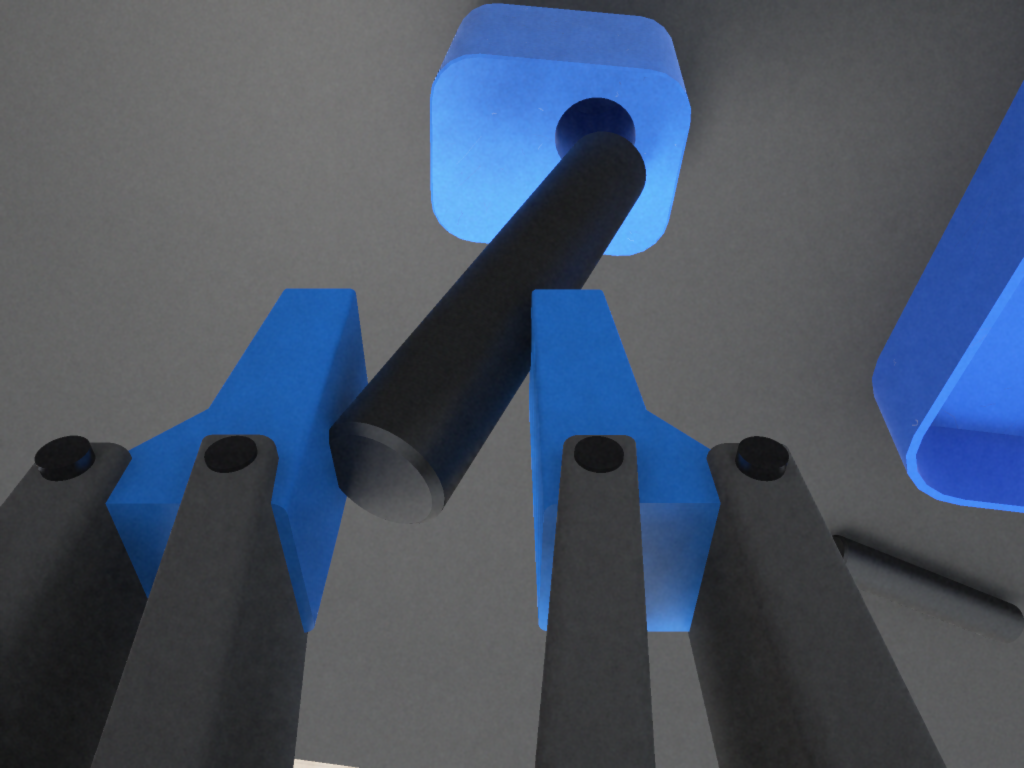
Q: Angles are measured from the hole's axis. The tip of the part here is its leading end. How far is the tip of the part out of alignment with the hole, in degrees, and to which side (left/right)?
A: 19 degrees, right
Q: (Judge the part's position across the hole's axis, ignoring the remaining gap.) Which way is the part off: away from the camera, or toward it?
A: away
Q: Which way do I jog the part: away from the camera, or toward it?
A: toward
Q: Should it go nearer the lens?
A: Yes
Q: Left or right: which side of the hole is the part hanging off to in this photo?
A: right
